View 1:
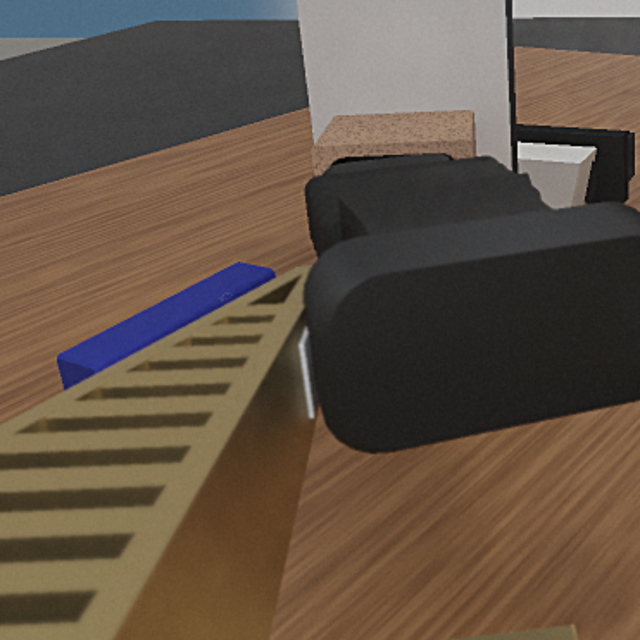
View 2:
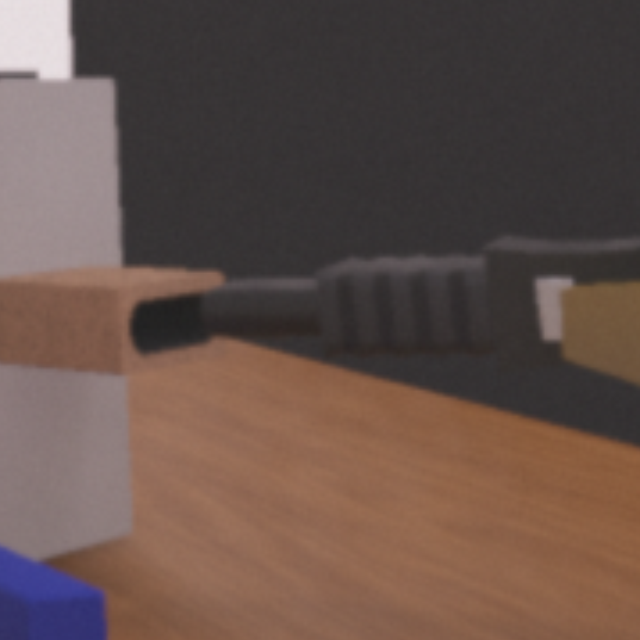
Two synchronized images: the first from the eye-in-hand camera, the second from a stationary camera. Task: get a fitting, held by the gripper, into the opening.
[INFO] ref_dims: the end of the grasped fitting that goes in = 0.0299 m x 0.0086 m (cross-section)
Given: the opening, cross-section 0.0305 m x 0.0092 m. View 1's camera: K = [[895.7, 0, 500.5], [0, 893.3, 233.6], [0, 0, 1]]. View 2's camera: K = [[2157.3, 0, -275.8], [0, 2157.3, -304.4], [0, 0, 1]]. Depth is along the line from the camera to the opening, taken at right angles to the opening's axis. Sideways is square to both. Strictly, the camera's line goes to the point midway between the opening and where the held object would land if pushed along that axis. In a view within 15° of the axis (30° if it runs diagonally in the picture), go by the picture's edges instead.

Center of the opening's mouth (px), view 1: (394, 175)
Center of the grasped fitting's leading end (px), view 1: (387, 176)
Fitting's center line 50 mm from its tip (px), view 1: (440, 242)
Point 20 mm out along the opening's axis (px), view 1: (384, 204)
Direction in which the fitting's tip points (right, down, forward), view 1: [-0.30, -0.29, 0.91]
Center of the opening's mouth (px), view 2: (174, 322)
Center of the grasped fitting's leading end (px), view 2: (220, 308)
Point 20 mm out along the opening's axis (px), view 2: (269, 329)
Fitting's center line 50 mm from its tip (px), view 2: (501, 302)
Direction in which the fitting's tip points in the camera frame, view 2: [-0.90, 0.14, 0.42]
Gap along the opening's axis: 10.2 mm
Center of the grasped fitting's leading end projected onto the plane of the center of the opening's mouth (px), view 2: (172, 305)
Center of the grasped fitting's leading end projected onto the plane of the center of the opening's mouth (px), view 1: (391, 162)
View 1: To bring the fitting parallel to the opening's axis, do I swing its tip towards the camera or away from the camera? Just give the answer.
Towards
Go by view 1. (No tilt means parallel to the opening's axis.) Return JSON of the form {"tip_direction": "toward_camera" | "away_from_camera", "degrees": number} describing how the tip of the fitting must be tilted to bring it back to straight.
{"tip_direction": "toward_camera", "degrees": 9.7}
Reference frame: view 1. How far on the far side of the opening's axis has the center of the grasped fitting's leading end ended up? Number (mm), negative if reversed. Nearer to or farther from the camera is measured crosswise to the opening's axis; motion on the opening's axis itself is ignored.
-2.8
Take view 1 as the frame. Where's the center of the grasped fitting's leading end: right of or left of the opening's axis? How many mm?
Left, 1.4 mm
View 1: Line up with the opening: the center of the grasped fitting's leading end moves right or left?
Right
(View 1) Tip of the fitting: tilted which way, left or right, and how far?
14.3° to the left
